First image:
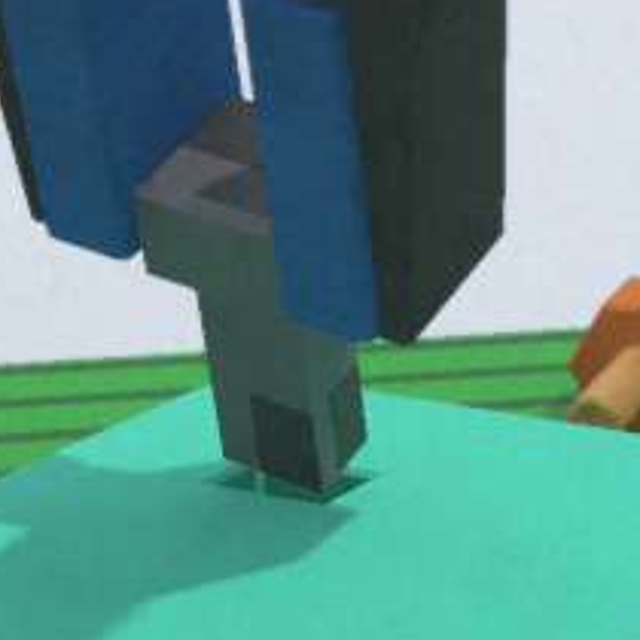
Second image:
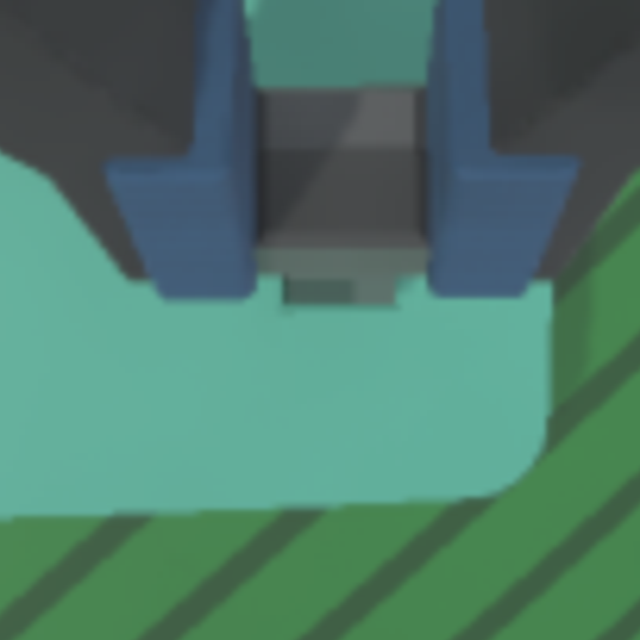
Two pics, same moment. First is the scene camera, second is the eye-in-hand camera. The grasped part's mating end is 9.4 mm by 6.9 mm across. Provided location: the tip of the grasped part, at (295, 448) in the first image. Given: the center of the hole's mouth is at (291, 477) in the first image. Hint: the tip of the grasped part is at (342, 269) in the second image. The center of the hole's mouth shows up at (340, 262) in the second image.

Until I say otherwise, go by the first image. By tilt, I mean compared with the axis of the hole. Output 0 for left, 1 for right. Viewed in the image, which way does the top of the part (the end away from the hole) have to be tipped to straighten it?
1
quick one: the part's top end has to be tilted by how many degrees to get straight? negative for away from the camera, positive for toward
-27°
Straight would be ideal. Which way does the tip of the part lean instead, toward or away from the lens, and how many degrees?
Away from the lens, 27°
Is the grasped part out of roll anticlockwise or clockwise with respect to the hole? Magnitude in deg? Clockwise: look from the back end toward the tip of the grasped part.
Clockwise, 2 degrees
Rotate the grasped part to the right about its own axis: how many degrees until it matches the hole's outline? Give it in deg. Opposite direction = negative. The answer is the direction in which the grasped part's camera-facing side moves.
2
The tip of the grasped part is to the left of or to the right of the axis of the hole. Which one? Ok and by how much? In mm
0 mm
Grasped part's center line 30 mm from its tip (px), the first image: (253, 159)
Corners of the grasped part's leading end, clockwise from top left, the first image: (269, 404), (367, 439), (322, 494), (223, 458)
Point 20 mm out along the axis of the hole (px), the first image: (287, 236)
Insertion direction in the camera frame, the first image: [0.00, 0.96, 0.29]
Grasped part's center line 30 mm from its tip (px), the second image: (341, 162)
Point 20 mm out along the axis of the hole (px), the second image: (382, 301)
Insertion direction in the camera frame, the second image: [-0.15, -0.15, 0.98]
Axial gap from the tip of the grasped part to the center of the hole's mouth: 2 mm
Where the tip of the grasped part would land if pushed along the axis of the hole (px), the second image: (337, 265)
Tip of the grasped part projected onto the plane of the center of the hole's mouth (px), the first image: (296, 477)
